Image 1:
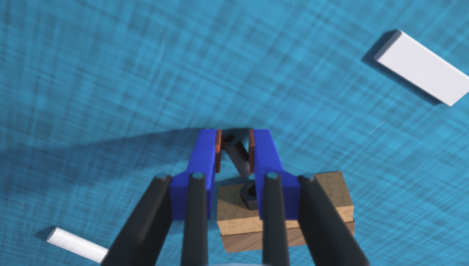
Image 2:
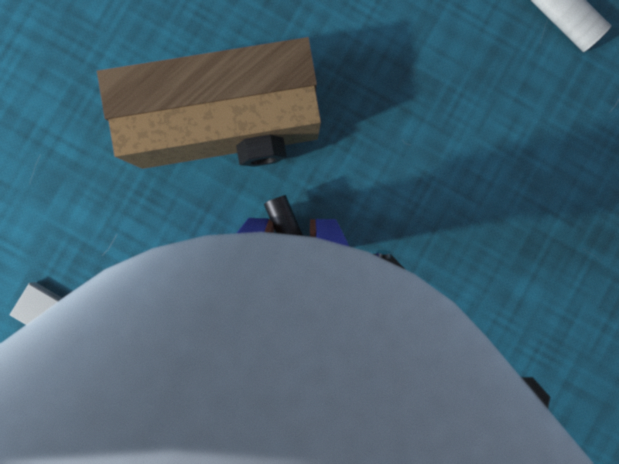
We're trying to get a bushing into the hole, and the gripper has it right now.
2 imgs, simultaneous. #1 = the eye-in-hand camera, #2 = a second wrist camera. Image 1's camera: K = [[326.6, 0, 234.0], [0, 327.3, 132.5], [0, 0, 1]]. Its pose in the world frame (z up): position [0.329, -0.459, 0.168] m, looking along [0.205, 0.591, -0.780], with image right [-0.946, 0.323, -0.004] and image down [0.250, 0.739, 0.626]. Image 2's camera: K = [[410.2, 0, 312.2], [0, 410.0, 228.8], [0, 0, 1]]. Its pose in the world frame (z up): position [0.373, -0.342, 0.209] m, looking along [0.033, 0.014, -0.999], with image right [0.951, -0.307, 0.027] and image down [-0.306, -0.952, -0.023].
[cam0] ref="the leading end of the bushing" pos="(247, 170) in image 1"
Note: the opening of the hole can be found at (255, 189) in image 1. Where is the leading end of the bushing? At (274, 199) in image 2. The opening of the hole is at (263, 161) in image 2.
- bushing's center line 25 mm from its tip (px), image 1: (230, 141)
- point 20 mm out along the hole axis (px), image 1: (250, 167)
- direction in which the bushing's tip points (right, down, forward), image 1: [0.41, 0.72, 0.56]
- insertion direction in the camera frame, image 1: [0.19, 0.77, 0.61]
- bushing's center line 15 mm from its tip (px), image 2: (288, 230)
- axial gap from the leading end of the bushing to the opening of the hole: 17.5 mm
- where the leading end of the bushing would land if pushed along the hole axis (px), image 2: (268, 160)
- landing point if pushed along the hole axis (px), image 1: (252, 189)
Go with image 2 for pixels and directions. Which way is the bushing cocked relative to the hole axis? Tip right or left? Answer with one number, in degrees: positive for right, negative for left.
-13
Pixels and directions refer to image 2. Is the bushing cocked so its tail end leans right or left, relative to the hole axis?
right
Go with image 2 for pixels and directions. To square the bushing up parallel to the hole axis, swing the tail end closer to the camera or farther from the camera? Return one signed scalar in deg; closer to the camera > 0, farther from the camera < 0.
0
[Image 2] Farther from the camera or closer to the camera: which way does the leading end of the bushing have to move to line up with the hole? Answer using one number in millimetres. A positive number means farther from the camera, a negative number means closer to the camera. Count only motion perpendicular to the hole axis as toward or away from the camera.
-0.2
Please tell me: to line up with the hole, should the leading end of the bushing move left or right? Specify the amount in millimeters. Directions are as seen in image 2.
left, 2.1 mm
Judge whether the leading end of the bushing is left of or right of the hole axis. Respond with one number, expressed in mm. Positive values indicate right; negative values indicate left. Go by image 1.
-2.1
